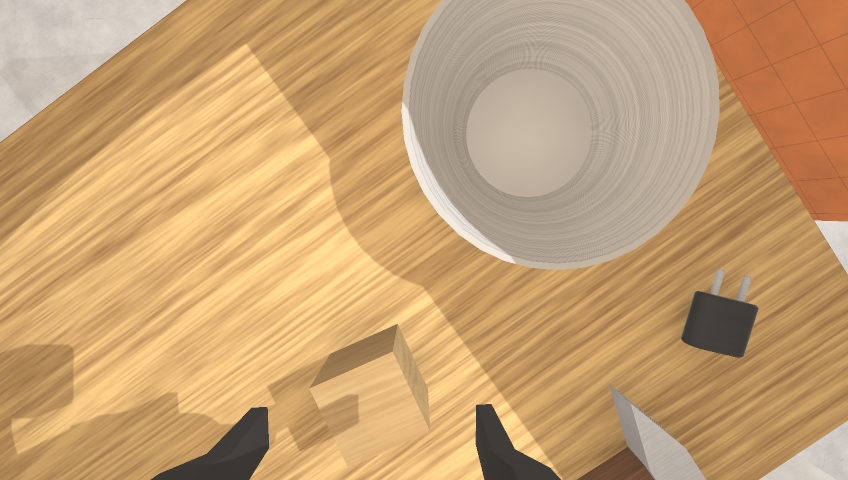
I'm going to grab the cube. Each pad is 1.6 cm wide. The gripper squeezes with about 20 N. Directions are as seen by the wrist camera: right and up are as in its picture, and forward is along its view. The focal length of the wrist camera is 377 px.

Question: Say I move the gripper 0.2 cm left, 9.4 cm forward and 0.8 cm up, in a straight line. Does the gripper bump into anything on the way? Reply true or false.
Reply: false

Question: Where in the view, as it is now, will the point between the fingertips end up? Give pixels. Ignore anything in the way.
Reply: (390, 339)

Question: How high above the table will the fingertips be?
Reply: 3.0 cm
